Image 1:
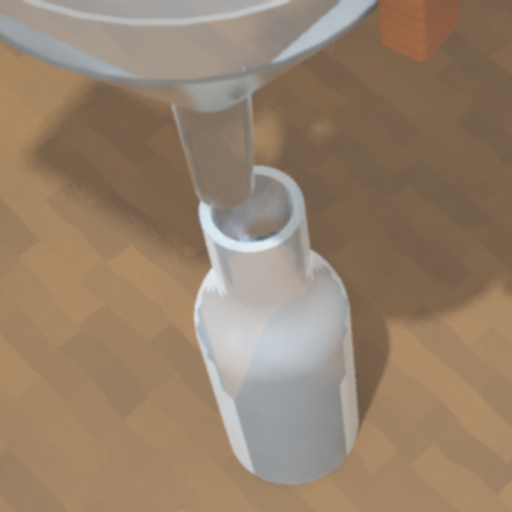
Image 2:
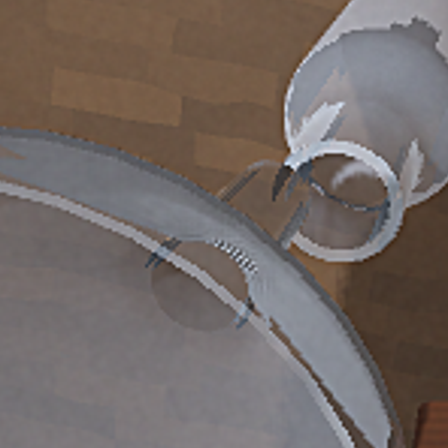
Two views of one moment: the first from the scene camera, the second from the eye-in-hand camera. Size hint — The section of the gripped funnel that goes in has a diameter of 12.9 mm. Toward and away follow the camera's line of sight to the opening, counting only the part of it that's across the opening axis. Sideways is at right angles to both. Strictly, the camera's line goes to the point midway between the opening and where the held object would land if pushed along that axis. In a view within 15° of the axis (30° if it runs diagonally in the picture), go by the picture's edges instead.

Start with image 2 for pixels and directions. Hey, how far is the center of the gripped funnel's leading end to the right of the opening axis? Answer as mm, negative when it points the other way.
-8.5
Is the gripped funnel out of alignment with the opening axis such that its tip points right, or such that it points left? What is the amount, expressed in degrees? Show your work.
Tip at (272, 196)
50 mm back along its center line: (125, 379)
If it were straight, that would be at (155, 381)
The difference has a component of 26.9 px left
At about 10.53 px/mm, that's 26.9 / 10.53 = 2.6 mm
Its rear end leans asin(2.6 / 50) = 3° that way, so its tip points right
Answer: 3 degrees right
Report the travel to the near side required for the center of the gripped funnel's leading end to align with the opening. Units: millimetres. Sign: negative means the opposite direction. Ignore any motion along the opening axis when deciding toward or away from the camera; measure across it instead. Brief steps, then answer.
Image 2: tip at (272, 196), opening at (337, 202)
Image 1: tip at (224, 183), opening at (251, 207)
Let g be the gap along the axis, d the offset away from image 2's camera, and s the offset to the right in image 2
s ≈ -8.5 mm
In image 2 it looks 3.1 mm out along the axis: 0.4 g + 0.91 d + 0.05 s = 3.1
In image 1 it looks 4.9 mm out along the axis: 0.58 g + 0.19 d + 0.8 s = 4.9
Solving: g = 22.1 mm, d = -5.8 mm
Answer: -5.8
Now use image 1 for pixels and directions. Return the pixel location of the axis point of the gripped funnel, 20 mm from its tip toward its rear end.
(213, 113)
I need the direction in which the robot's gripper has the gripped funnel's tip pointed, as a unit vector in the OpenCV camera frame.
[-0.06, 0.48, 0.88]
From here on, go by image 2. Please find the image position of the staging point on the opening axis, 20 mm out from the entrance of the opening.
(312, 254)
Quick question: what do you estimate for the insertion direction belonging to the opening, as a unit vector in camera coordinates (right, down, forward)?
[0.04, -0.39, 0.92]
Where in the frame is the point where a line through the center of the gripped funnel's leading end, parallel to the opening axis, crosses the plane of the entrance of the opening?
(305, 144)
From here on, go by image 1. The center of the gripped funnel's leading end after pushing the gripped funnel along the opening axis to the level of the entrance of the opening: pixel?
(239, 252)
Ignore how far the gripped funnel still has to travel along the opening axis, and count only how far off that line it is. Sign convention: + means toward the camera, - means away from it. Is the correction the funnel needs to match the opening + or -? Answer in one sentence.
The correction is -.
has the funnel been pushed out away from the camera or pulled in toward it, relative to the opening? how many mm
pulled in toward the camera, 9.6 mm
